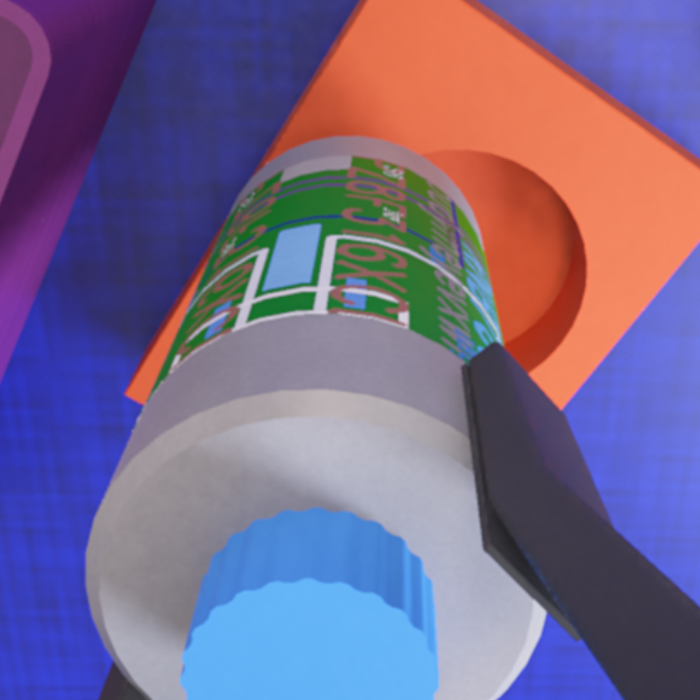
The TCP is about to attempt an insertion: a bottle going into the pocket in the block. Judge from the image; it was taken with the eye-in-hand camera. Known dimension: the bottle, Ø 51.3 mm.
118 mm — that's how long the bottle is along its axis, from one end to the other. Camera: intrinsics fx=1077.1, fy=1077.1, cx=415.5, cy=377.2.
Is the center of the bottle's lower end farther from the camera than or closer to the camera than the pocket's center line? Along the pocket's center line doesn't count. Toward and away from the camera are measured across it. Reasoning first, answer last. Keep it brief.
Leading end at (353, 262), pocket at (455, 279)
Gap along the axis ≈ 16.0 mm
Pushed straight in, it lands at (355, 235)
Its miss has a component of 46.0 px closer to the camera
Scale that way ≈ 4.44 px/mm
Offset = 46.0 / 4.44 = 10.4 mm
Answer: closer

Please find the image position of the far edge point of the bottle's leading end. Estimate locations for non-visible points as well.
(358, 369)

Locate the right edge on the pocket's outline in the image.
(587, 276)

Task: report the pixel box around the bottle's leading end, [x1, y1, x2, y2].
[233, 144, 472, 369]

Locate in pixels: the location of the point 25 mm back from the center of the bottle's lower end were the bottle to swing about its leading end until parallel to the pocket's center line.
(348, 312)

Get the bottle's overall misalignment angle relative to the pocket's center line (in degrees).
0
